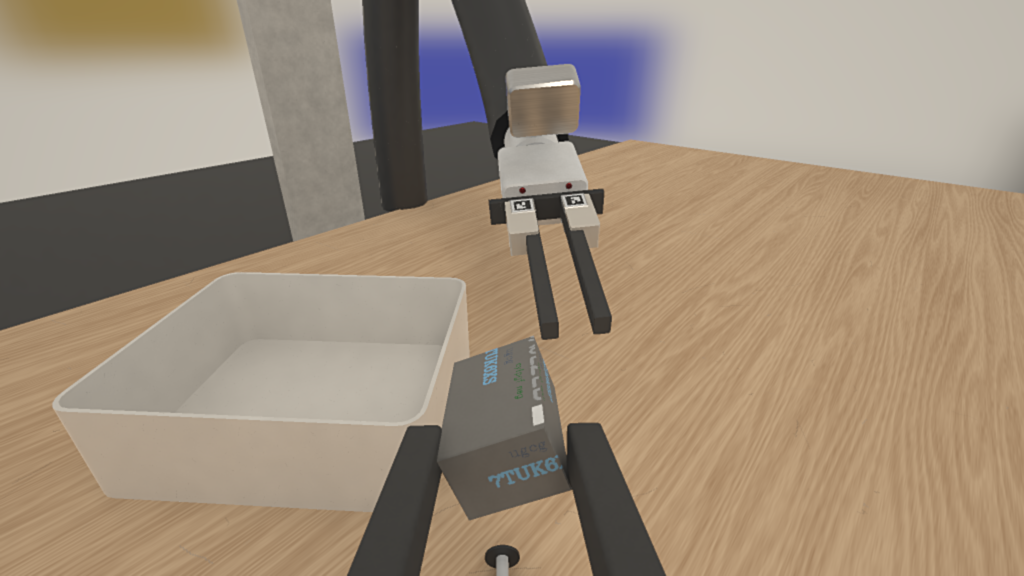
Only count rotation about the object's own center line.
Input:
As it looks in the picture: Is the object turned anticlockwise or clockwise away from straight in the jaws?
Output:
anticlockwise
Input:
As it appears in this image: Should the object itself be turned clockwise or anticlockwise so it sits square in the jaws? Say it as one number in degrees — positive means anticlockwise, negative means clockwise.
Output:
-21
